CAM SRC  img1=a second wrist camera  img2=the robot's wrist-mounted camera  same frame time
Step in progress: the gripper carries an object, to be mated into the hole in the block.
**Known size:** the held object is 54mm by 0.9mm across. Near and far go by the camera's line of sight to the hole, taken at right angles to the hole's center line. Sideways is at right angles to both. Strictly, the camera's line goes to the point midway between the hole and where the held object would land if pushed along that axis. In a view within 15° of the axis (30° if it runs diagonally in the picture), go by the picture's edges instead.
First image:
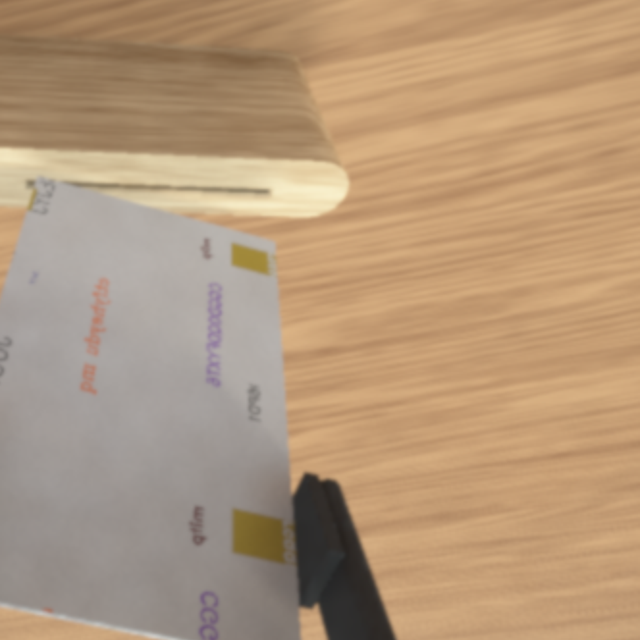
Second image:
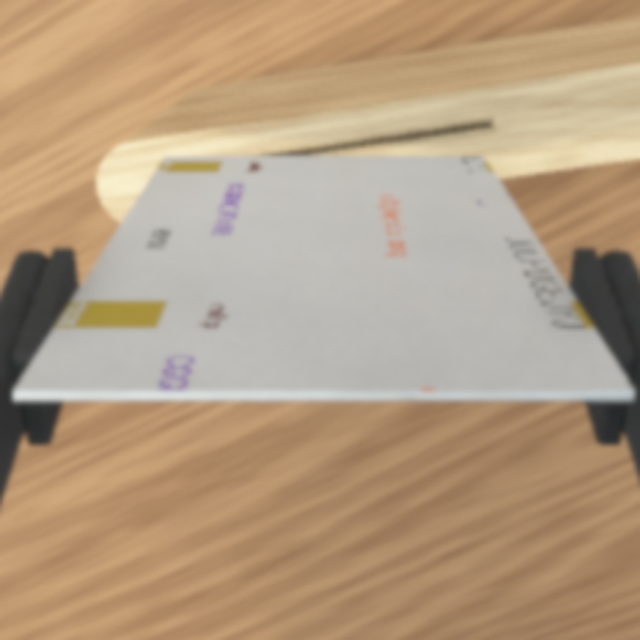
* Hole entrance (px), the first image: (150, 188)
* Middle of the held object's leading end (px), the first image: (158, 210)
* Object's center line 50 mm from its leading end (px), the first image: (137, 402)
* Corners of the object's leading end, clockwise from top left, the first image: (44, 176), (269, 239), (267, 241), (43, 179)
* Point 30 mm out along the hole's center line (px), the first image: (160, 287)
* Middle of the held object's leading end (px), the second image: (324, 157)
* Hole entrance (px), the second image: (336, 148)
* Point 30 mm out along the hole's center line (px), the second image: (310, 201)
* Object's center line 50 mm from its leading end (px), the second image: (324, 257)
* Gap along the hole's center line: 6.7 mm
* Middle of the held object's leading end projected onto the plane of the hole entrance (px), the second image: (329, 147)
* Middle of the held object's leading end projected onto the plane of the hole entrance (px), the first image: (156, 190)
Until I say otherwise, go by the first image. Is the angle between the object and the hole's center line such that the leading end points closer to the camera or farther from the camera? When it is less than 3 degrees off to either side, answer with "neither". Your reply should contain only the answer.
neither
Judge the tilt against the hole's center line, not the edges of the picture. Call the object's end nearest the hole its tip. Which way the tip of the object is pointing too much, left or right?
It points too much to the right.
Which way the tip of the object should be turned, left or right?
It should be turned to the left.
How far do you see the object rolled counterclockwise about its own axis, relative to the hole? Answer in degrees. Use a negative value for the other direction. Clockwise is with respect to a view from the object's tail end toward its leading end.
-11
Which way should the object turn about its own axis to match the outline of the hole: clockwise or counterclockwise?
Counterclockwise
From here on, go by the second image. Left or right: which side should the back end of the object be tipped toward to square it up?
Left
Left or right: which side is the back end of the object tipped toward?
Right
